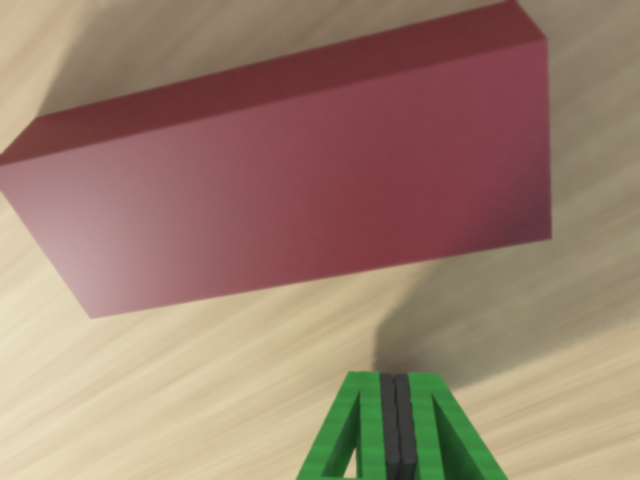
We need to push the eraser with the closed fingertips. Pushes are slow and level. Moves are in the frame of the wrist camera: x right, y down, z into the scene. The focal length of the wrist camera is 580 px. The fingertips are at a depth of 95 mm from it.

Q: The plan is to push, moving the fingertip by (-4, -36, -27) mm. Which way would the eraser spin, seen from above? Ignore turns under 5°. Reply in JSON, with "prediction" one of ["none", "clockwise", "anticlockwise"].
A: {"prediction": "anticlockwise"}

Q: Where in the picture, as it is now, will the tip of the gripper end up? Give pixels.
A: (387, 162)
